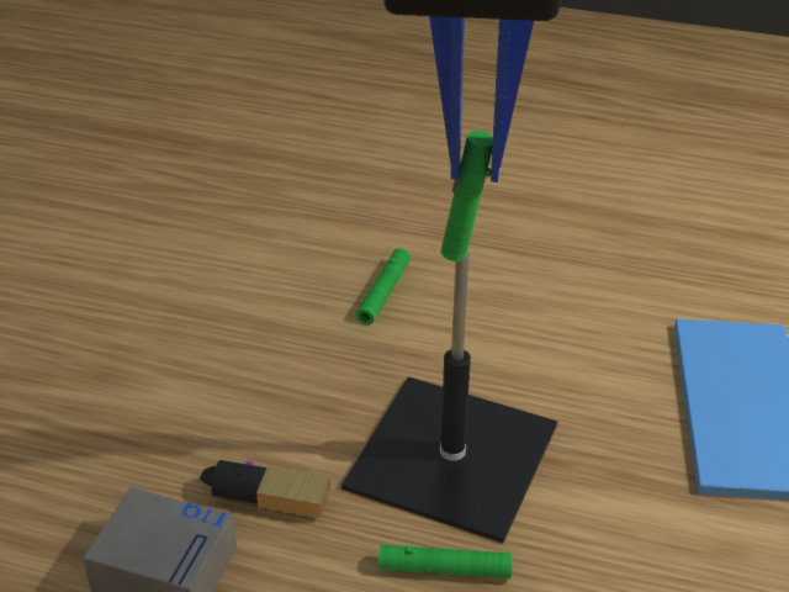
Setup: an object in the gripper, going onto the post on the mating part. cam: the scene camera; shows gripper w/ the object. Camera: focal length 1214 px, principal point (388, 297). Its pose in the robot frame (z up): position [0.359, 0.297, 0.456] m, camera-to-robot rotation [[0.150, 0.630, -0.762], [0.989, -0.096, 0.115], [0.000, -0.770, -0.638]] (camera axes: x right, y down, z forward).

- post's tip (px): (462, 253)
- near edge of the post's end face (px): (462, 258)
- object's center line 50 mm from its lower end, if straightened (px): (457, 157)

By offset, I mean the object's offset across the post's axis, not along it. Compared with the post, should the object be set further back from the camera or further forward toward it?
Further back

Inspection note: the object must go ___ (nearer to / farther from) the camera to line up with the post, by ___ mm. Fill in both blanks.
Farther from, 1.5 mm

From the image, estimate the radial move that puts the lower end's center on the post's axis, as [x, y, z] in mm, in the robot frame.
[-0.6, 4.2, 0.0]
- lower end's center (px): (453, 253)

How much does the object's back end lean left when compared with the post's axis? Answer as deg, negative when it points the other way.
-9

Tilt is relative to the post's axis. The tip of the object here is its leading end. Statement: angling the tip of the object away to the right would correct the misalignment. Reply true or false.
true
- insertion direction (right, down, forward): [0.00, 0.77, 0.64]

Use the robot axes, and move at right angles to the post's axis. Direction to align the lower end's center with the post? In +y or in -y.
+y

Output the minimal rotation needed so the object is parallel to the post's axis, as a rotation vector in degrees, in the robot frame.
[8, -3, 0]
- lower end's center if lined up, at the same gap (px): (462, 251)

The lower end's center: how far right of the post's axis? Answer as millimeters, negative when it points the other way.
-3.9

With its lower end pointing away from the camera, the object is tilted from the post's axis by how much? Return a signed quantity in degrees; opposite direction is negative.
1

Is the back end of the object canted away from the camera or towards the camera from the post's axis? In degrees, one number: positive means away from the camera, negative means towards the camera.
-1

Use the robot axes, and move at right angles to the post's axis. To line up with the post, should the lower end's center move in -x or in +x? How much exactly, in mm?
-x, 0.6 mm
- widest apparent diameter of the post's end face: 13 px
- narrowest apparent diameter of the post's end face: 8 px
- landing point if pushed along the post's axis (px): (453, 255)
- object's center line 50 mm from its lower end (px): (475, 160)
